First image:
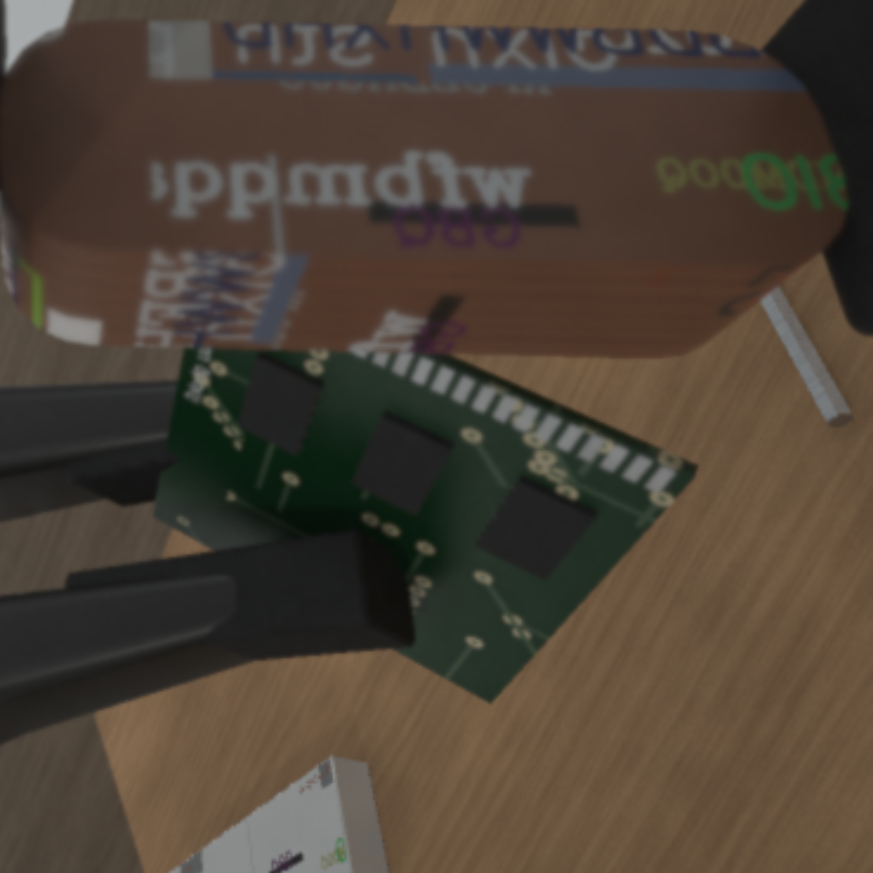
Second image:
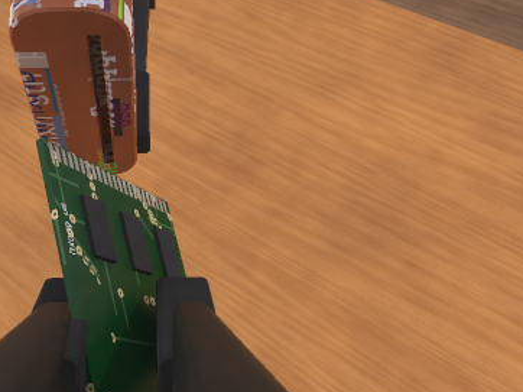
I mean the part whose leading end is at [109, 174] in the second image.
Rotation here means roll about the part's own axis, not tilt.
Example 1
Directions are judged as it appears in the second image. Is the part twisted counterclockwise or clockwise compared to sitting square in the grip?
Counterclockwise

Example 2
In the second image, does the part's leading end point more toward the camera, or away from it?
Away
